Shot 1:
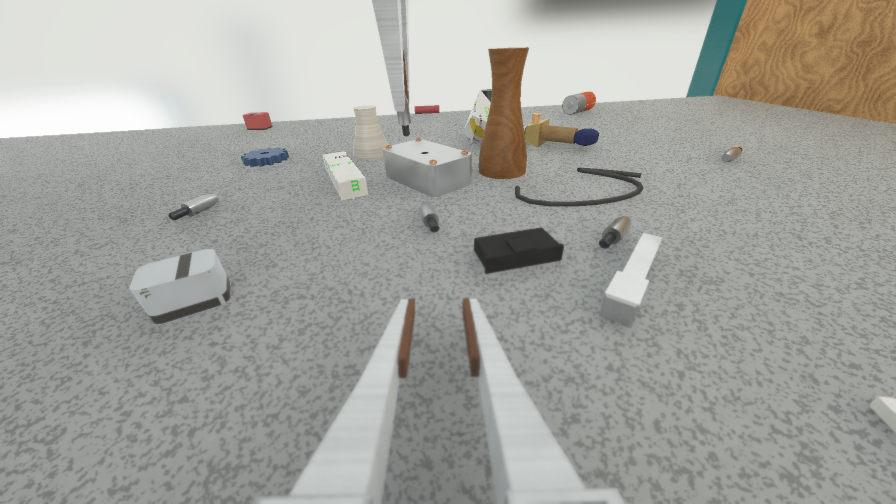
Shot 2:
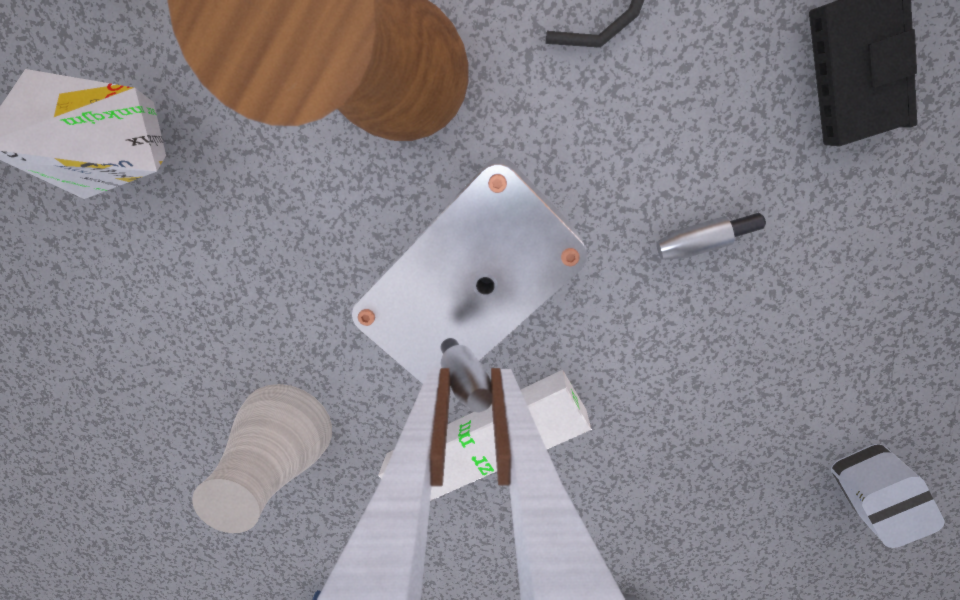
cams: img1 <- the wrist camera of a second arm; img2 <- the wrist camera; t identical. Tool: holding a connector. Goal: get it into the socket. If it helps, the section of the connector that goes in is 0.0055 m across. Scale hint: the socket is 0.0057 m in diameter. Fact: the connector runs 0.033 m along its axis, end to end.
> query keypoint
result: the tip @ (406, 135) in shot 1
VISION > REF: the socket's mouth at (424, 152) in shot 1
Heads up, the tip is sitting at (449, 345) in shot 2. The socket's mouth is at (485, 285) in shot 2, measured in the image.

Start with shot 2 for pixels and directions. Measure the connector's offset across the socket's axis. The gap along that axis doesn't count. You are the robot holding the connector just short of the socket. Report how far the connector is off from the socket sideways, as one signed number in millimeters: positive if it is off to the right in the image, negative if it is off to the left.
-6.6 mm
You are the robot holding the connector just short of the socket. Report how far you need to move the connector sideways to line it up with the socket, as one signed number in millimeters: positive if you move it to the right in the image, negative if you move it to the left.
+6.6 mm
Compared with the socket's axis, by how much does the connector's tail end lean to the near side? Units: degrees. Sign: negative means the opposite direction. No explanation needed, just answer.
6
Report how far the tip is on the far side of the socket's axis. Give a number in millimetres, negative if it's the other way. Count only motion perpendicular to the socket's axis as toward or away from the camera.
16.9
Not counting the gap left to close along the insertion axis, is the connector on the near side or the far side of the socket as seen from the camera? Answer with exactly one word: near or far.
far
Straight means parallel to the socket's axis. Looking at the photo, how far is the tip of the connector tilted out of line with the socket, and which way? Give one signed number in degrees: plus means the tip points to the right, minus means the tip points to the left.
-19°
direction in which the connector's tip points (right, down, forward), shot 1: [0.04, 0.61, 0.79]
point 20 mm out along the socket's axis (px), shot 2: (481, 309)
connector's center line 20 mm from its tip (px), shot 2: (466, 375)
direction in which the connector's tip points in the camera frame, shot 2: [-0.29, -0.31, 0.91]
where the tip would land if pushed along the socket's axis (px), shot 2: (453, 330)
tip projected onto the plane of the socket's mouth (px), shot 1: (408, 149)
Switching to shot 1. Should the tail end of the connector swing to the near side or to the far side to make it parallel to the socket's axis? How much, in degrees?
far side, 20°
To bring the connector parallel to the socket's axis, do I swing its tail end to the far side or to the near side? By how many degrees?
far side, 20°
